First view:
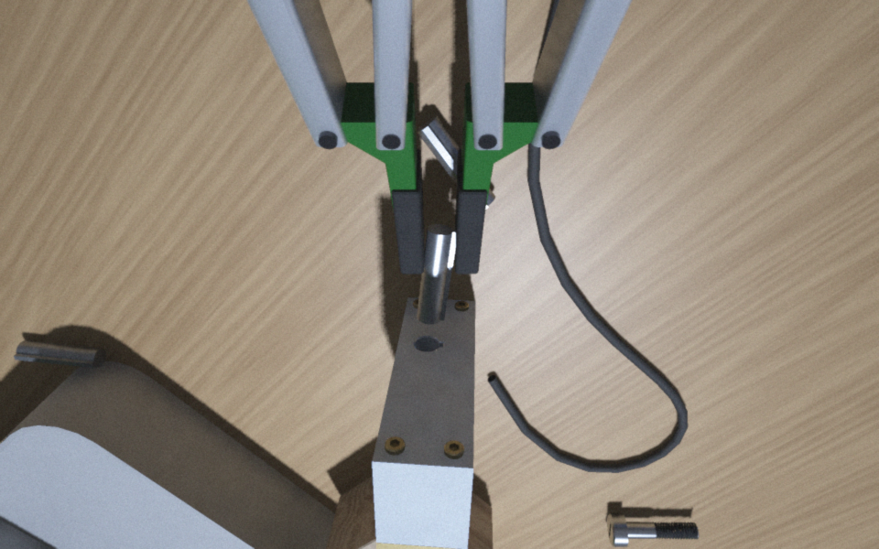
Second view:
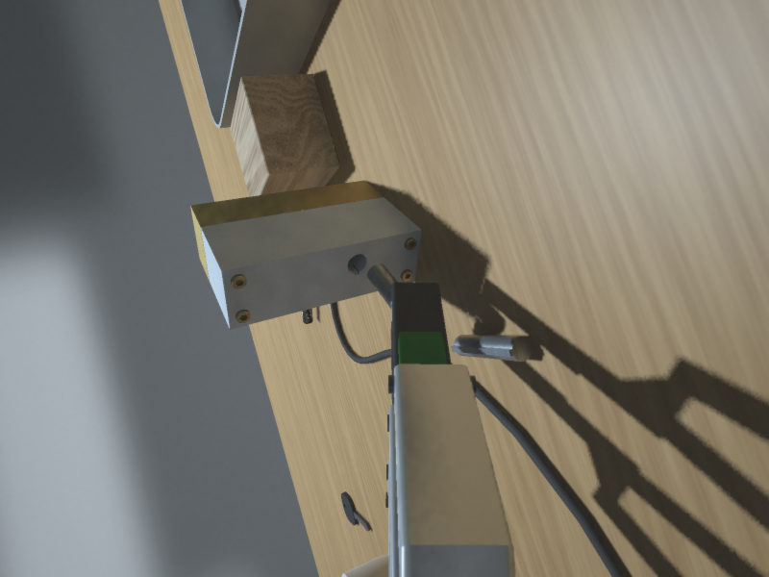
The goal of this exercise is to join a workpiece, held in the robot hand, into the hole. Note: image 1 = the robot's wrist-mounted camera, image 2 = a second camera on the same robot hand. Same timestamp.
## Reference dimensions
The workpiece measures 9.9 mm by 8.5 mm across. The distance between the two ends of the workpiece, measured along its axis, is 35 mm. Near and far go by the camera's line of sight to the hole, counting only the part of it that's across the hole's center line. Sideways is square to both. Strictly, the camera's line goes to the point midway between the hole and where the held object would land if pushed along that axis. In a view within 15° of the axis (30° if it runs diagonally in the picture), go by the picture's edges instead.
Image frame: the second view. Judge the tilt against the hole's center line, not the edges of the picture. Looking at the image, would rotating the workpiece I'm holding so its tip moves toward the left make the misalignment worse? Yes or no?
No
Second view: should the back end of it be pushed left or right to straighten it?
right
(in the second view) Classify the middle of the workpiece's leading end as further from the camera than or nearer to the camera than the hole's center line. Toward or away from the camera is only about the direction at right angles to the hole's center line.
further
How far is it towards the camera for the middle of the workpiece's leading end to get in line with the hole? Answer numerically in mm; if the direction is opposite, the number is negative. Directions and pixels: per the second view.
2.8
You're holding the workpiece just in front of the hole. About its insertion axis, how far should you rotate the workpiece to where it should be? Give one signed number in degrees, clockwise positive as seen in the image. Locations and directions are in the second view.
+3.7°
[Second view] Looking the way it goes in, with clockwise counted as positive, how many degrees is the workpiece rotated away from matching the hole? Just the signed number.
-3.7
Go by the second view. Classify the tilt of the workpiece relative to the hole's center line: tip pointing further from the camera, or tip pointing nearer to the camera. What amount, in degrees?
4.6 deg nearer
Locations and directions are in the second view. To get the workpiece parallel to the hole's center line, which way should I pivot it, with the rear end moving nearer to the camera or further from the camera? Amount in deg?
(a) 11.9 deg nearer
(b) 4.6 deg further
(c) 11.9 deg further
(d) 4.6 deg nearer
d
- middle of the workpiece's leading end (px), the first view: [428, 317]
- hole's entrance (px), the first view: [426, 343]
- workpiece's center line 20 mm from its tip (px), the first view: [435, 269]
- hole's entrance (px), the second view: [357, 264]
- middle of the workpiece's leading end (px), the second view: [376, 272]
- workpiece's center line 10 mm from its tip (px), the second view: [388, 287]
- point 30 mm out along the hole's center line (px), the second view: [392, 304]
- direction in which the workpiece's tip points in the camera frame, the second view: [-0.47, -0.62, 0.63]
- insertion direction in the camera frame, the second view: [-0.48, -0.54, 0.69]
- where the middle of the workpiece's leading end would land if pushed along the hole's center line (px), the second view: [367, 262]
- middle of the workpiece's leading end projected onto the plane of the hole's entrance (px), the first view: [428, 336]
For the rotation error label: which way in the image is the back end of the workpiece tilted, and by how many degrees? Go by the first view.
Right, 5.6°
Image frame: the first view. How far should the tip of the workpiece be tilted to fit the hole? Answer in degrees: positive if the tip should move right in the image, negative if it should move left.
+5.6°
